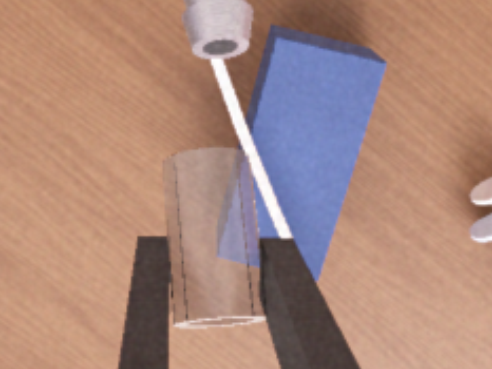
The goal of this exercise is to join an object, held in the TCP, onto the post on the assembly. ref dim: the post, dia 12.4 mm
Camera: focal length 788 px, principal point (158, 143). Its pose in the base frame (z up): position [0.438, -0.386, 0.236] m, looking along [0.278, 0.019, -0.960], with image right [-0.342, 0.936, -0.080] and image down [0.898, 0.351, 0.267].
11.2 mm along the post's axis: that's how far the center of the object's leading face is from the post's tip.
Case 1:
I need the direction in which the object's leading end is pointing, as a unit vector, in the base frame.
[-0.74, -0.39, -0.55]
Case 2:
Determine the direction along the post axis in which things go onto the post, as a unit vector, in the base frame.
[-0.74, -0.39, -0.55]
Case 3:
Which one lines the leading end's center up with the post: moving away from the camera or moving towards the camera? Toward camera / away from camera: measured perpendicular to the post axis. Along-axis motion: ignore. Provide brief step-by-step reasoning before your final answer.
Leading end at (205, 160), post at (220, 47)
Gap along the axis ≈ 11.2 mm
Pushed straight on, it lands at (200, 108)
Its miss has a component of 58.5 px away from the camera
Scale that way ≈ 2.03 px/mm
Offset = 58.5 / 2.03 = 28.8 mm
Answer: Towards
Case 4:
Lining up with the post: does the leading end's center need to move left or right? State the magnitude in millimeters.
Right, 4.7 mm
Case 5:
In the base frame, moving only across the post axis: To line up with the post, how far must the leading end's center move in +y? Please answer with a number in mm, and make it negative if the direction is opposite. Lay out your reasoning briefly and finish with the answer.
Move right ≈ 4.7 mm, along [-0.45, 0.89, -0.04]
Move away from the camera ≈ -28.8 mm, along [0.51, 0.22, -0.83]
y: 4.7 × 0.89 + -28.8 × 0.22 = -2.2 mm
Answer: -2.2
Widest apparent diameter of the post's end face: 56 px
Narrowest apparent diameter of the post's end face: 24 px
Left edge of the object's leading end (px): (161, 164)
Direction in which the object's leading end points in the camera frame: [-0.07, -0.95, 0.31]
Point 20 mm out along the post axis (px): (231, 158)
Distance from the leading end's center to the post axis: 29.1 mm
